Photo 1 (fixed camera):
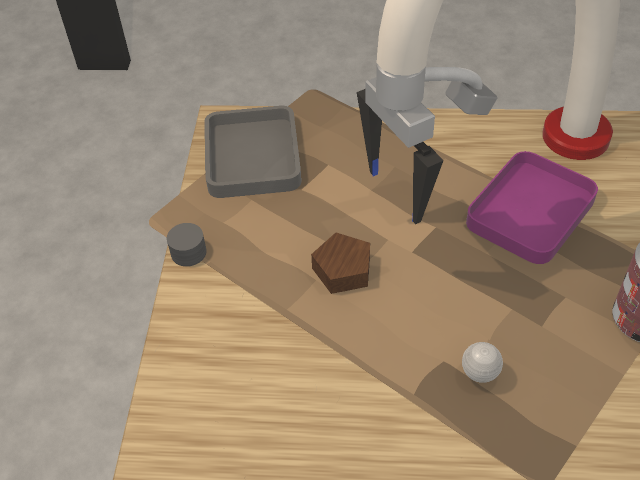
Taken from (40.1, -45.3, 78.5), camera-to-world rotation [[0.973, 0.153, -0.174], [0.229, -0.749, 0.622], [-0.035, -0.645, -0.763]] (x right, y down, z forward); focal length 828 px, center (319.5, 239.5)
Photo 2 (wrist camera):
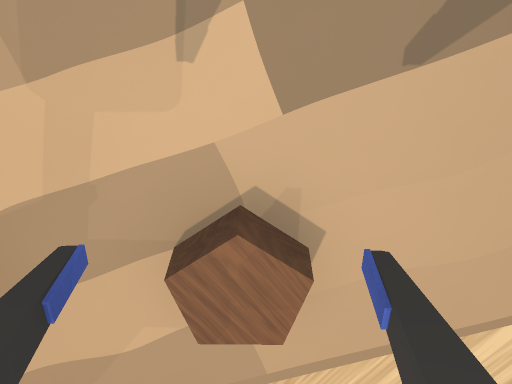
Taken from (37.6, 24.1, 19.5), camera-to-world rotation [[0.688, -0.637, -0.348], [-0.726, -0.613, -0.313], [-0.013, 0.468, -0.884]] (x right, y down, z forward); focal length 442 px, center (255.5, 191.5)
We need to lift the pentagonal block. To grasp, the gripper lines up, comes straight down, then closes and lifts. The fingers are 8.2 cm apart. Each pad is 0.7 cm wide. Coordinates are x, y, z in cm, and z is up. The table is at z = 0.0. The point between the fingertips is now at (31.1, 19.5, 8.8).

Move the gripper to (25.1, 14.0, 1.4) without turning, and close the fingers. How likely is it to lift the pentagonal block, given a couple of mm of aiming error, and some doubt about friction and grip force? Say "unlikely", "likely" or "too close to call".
likely

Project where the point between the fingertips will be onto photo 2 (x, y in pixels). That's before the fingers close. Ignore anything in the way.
(237, 297)

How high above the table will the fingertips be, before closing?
1.4 cm

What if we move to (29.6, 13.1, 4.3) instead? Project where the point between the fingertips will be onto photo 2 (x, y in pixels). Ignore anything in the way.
(317, 298)

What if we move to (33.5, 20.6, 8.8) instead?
(253, 180)

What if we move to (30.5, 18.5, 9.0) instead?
(236, 292)
